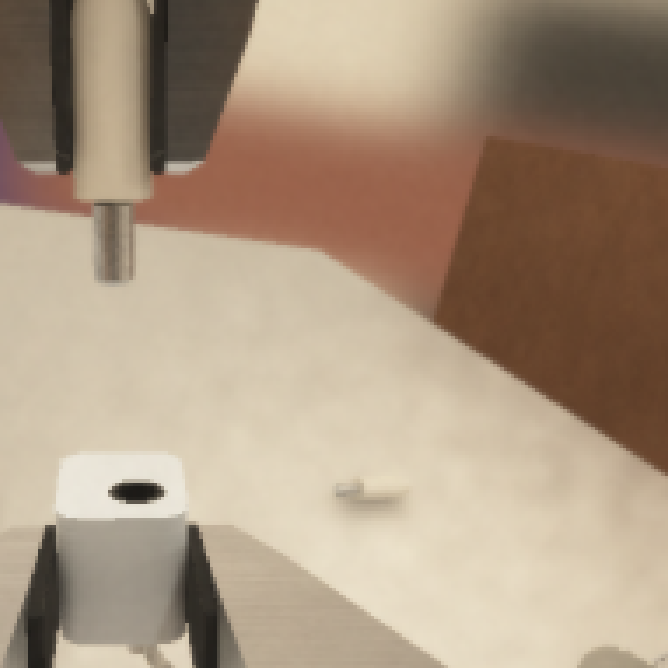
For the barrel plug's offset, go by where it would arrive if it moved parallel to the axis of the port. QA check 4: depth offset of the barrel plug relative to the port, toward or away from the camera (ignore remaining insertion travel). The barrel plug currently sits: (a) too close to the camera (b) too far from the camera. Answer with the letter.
b
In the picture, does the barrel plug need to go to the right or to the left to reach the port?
It needs to go to the right.
